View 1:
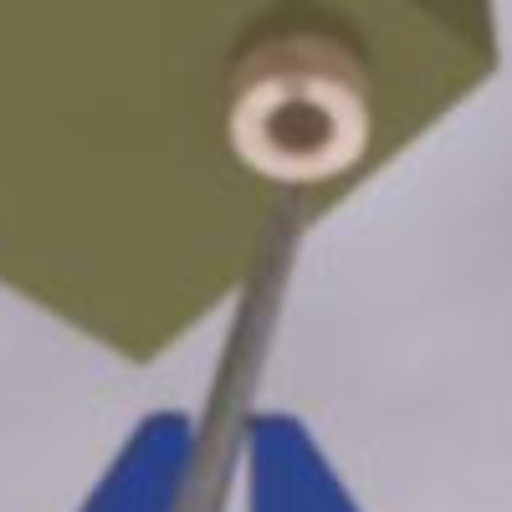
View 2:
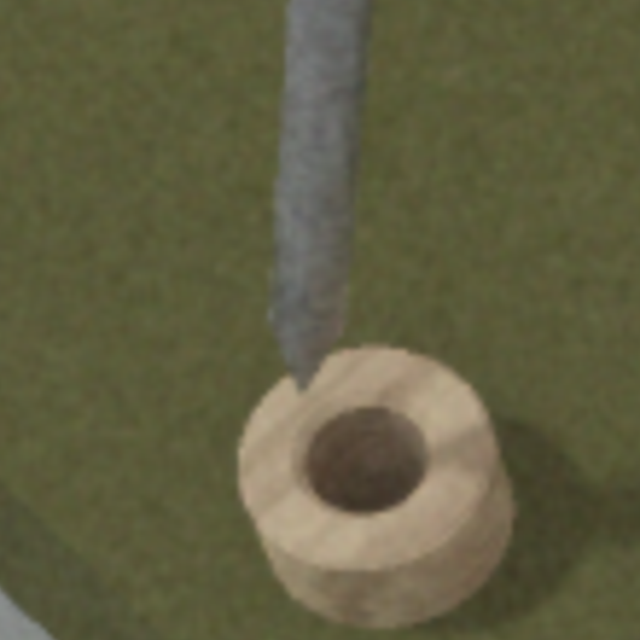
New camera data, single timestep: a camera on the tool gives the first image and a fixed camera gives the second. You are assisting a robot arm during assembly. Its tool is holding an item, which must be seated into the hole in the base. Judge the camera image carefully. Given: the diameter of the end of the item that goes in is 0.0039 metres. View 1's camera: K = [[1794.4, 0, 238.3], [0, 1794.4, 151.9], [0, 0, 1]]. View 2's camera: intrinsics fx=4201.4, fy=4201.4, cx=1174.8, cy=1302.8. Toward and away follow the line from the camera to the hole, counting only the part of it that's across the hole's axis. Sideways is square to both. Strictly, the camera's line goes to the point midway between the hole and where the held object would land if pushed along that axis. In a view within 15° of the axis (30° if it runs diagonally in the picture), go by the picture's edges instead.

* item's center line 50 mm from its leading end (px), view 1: [205, 481]
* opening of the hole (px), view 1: [298, 129]
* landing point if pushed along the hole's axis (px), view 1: [297, 146]
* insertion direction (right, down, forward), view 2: [0.01, 0.34, 0.94]

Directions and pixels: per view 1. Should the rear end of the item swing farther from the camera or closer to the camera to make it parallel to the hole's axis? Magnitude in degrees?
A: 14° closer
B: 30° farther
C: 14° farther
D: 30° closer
C

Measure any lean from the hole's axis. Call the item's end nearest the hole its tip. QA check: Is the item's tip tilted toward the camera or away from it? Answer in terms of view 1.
The tip is tilted 14° away from the camera.
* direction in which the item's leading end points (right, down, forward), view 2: [-0.23, 0.43, 0.87]

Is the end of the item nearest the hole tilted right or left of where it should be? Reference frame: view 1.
right

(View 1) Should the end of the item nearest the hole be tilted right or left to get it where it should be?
left
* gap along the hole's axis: 0.006 m
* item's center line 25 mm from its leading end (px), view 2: [327, 63]
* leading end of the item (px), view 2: [301, 388]
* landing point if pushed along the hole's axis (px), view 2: [325, 450]
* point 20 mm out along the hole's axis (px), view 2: [287, 242]

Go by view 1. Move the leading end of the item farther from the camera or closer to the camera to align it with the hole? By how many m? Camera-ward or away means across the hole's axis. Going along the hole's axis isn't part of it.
closer, 0.002 m

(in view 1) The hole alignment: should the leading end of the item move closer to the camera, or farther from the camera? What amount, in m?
closer, 0.002 m
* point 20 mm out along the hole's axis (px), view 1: [296, 263]
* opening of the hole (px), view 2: [365, 453]
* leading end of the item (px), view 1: [297, 185]
